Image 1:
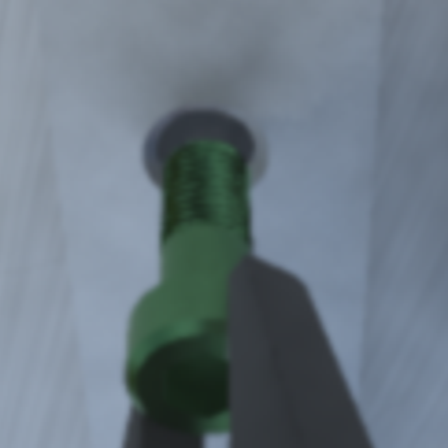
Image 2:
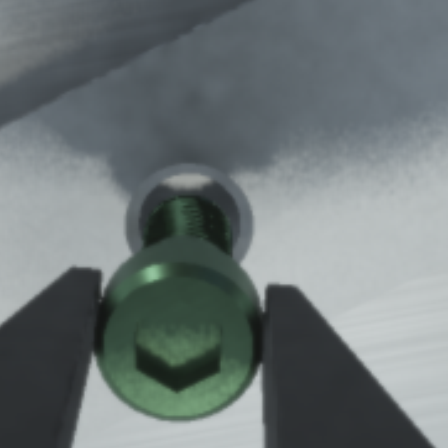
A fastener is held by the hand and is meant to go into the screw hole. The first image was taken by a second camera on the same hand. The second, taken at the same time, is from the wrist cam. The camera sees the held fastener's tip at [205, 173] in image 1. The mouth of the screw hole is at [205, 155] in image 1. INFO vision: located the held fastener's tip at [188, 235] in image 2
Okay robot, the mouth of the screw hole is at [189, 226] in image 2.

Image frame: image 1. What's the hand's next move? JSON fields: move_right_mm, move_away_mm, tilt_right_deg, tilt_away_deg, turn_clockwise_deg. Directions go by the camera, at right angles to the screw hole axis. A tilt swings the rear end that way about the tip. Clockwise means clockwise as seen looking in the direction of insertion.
{"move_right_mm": 0.0, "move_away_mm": 0.0, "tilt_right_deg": 0, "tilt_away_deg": 0, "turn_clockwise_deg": 0}

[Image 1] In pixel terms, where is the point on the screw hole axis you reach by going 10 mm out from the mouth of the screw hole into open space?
[206, 223]

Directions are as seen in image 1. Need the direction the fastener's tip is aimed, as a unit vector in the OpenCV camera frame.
[0.02, -0.70, 0.72]

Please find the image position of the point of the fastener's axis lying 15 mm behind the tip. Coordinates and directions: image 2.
[183, 292]

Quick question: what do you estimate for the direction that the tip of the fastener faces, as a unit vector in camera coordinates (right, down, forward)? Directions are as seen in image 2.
[-0.03, -0.26, 0.96]

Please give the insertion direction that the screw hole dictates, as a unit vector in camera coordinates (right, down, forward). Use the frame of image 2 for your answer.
[-0.03, -0.26, 0.96]

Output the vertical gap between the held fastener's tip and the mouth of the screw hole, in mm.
2.7

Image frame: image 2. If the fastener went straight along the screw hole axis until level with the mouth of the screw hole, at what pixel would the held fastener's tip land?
[189, 226]

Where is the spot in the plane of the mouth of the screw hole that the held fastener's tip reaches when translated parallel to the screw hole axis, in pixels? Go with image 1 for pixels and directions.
[205, 155]

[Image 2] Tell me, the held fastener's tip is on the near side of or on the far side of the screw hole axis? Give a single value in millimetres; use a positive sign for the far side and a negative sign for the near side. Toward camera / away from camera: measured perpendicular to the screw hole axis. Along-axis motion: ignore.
0.0
